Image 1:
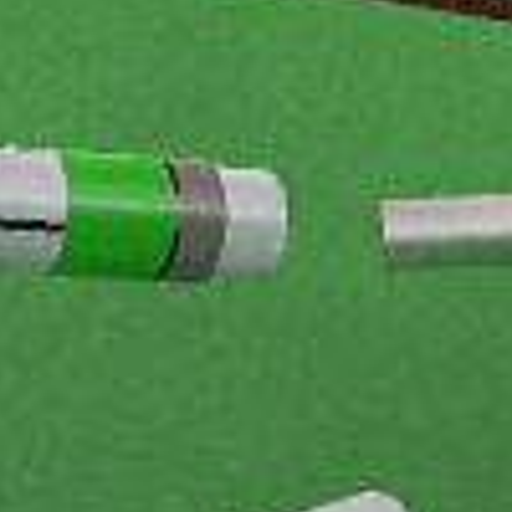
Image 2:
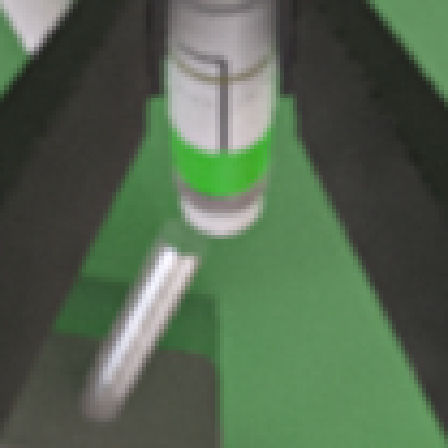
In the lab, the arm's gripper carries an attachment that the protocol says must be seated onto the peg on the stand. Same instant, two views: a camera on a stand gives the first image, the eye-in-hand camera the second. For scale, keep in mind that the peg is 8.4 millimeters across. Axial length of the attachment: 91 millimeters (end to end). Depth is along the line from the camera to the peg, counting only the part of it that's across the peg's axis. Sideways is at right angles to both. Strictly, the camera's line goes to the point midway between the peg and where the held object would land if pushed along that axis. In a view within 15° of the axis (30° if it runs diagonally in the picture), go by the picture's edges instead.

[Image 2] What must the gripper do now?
Swing the attachment's back end 12 degrees to the right and 18 degrees further from the camera, pivoting on its leading end. Move the attachment 2.4 mm to the left and 0.7 mm further from the camera. Then guide it straight on.
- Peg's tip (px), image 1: [379, 237]
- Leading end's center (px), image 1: [263, 225]
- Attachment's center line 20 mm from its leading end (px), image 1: [107, 216]
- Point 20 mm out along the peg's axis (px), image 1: [209, 246]
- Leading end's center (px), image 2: [221, 199]
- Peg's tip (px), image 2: [185, 237]
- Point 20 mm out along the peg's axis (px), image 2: [222, 164]
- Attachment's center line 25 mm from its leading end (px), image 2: [221, 119]
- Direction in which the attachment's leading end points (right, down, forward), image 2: [0.00, 0.62, 0.78]
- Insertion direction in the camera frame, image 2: [-0.31, 0.73, 0.60]
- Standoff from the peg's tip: 13.5 mm
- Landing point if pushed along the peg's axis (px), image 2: [196, 246]
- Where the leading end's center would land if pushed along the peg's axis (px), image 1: [377, 219]
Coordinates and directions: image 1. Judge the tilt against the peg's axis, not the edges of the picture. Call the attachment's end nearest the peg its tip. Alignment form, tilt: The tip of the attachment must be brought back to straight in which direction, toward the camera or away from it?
The tip must be brought back 21° toward the camera.
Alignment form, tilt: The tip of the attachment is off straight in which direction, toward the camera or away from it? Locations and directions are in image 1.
The tip is off straight by 21° away from the camera.
